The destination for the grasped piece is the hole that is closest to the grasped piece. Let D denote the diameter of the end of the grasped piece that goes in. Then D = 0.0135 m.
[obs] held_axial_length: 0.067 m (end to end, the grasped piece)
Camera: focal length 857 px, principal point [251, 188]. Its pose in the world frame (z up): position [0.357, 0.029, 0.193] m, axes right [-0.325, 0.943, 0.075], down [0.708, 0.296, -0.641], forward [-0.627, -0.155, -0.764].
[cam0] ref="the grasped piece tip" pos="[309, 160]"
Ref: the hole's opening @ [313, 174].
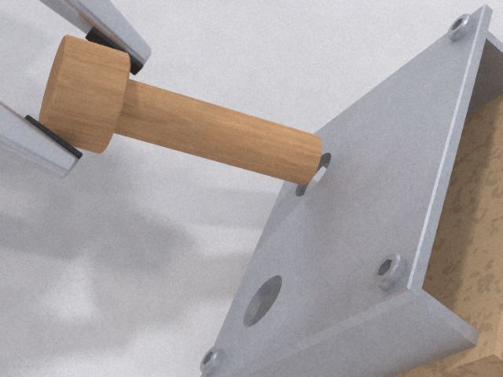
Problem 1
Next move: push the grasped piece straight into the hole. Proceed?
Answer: Not yet. Tilt the grasped piece's tail end 20° up in the image and 8° away from the camera, pivoting on its tip. Move the grasped piece 2.3 mm down in the image and 1.0 mm away from the camera. Then guide it straight in.

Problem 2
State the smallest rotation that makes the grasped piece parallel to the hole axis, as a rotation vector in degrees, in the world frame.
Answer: [-9, -10, -17]

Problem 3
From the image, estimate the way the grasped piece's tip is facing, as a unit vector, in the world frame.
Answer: [-0.33, 0.88, -0.34]

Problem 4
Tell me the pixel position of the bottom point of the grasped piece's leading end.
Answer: [300, 184]

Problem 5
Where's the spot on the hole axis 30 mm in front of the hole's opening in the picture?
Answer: [222, 104]

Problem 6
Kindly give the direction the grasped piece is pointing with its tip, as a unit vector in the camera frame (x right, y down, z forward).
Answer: [0.91, 0.24, 0.33]

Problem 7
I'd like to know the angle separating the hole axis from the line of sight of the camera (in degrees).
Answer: 73°

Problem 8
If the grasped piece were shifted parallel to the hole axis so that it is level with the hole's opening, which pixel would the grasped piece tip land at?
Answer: [319, 168]

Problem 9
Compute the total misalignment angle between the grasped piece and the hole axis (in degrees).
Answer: 21°
